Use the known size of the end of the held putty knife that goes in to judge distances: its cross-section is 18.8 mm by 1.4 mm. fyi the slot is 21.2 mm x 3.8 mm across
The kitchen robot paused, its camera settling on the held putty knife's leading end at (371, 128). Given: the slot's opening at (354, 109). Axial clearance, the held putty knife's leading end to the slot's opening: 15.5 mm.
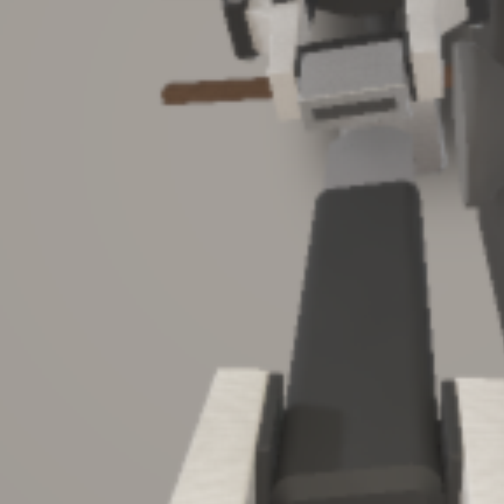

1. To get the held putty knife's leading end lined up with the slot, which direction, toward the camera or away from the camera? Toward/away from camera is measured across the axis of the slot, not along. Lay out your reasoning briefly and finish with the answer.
Leading end at (371, 128), slot at (354, 109)
Gap along the axis ≈ 15.5 mm
Pushed straight in, it lands at (370, 95)
Its miss has a component of 14.0 px toward the camera
Scale that way ≈ 3.49 px/mm
Offset = 14.0 / 3.49 = 4.0 mm
Final answer: Away
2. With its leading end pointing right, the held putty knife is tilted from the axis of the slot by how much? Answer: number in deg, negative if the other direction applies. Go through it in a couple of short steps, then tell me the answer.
Leading end at (371, 128)
50 mm back along its center line: (367, 228)
If it were straight, that would be at (374, 267)
The difference has a component of 6.3 px left
At about 5.33 px/mm, that's 6.3 / 5.33 = 1.2 mm
Its tail end leans asin(1.2 / 50) = 1° that way, so its leading end points right
Final answer: 1
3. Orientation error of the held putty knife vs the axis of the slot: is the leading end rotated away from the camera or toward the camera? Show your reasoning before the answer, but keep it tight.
Leading end at (371, 128)
50 mm back along its center line: (367, 228)
If it were straight, that would be at (374, 267)
The difference has a component of 36.3 px toward the camera
At about 4.18 px/mm, that's 36.3 / 4.18 = 8.7 mm
Its tail end leans asin(8.7 / 50) = 10° that way, so its leading end points away from the camera
Final answer: Away
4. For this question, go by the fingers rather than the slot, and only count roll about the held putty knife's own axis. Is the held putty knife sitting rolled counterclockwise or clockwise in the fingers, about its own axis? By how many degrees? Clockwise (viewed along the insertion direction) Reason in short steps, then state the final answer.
Across its leading end, its midline runs from (353, 130) to (388, 126)
Square in the fingers, that would run from (353, 127) to (388, 128)
So it's rolled about 10° counterclockwise
Final answer: Counterclockwise, 10 degrees
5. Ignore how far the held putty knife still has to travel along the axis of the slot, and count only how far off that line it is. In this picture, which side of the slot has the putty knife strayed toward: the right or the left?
It has strayed toward the right.
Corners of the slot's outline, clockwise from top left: (311, 108), (395, 96), (397, 109), (314, 121)
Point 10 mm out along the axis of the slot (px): (354, 130)
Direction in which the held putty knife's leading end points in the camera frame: [0.03, -0.38, 0.93]
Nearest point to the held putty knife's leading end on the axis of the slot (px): (354, 142)
